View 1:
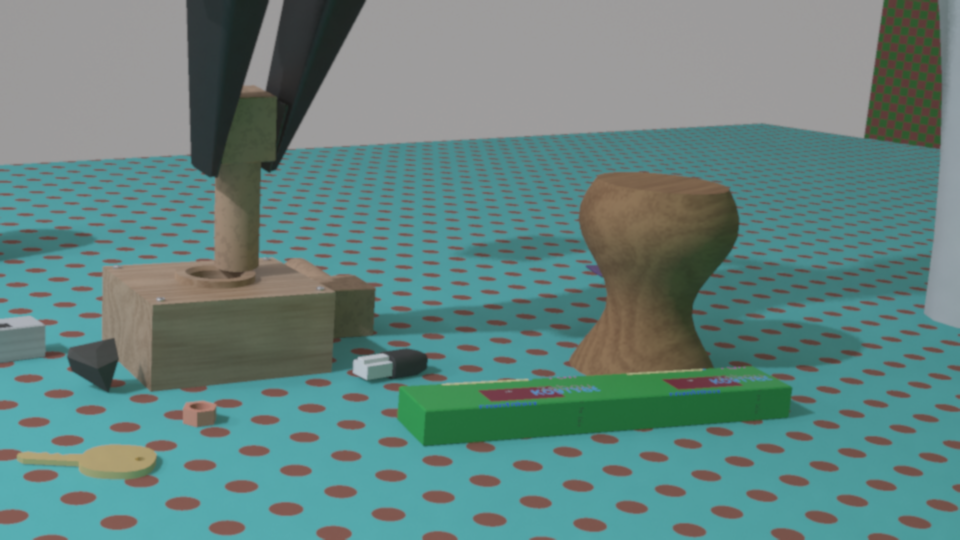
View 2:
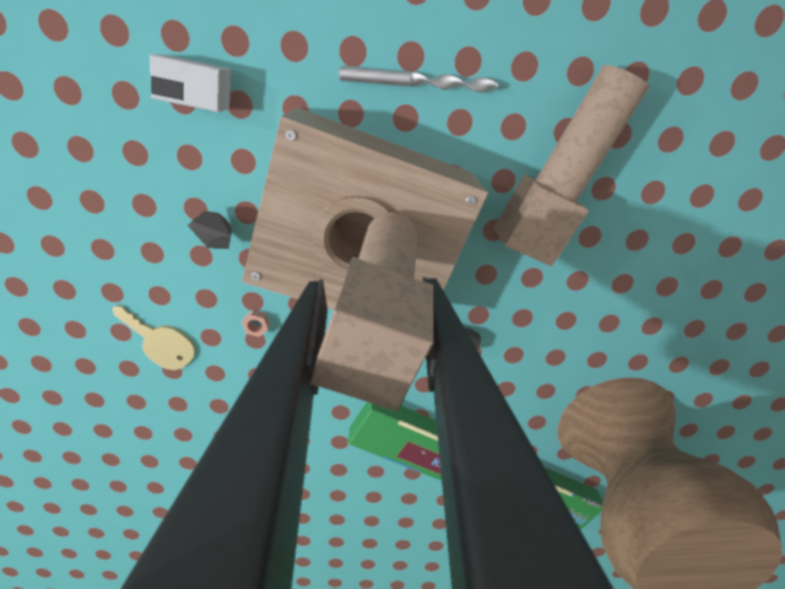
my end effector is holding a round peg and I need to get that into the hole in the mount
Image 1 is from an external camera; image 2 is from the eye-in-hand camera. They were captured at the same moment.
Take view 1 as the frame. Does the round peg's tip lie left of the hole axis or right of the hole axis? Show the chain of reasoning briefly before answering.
Tip at x=236, y=264, hole at x=215, y=272
Gap along the axis ≈ 1.3 mm
Pushed straight in, it lands at x=236, y=267
Its miss has a component of 20.8 px right
Scale that way ≈ 2.09 px/mm
Offset = 20.8 / 2.09 = 10.0 mm
=> Right
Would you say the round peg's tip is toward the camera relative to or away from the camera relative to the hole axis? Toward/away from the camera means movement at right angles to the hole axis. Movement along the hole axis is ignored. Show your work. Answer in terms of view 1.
View 1: tip at x=236, y=264, hole at x=215, y=272
View 2: tip at x=392, y=236, hole at x=356, y=240
Let g be the gap along the axis, d the offset away from view 1's camera, and s the offset to the right in view 1
s ≈ 9.9 mm
In view 1 it looks 4.1 mm out along the axis: 0.97 g + 0.23 d = 4.1
In view 2 it looks -4.5 mm out along the axis: 0.35 g - 0.81 d + 0.48 s = -4.5
Solving: g = 1.4 mm, d = 12.0 mm
=> Away
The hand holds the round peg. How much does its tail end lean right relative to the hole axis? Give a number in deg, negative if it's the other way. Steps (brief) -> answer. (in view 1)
Tip at x=236, y=264
50 mm back along its center line: x=238, y=166
If it were straight, that would be at x=240, y=164
The difference has a component of 2.0 px left
At about 2.11 px/mm, that's 2.0 / 2.11 = 0.9 mm
Its tail end leans asin(0.9 / 50) = 1° that way, so its tip points right
=> -1
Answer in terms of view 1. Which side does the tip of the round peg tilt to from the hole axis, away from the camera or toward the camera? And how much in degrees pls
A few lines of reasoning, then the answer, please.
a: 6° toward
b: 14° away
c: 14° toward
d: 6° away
If it were straight, the round peg would be seen about 77° from end-on
It's seen about 71° from end-on
Its tail end leans 77 - 71 = 6° toward the camera, so its tip points away from the camera
=> d
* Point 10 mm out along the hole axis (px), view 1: x=216, y=251
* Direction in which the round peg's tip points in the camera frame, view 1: [-0.08, 0.94, 0.33]
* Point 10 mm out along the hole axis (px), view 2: x=355, y=249
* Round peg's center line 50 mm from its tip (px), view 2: x=381, y=295
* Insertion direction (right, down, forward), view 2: [-0.01, -0.45, 0.89]
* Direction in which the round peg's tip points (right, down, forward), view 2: [0.07, -0.51, 0.86]
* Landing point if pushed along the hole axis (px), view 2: x=392, y=235
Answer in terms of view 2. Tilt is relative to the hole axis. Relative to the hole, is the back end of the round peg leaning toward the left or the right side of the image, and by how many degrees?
Toward the left side, 5 degrees
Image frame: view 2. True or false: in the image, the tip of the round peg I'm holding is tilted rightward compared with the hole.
True
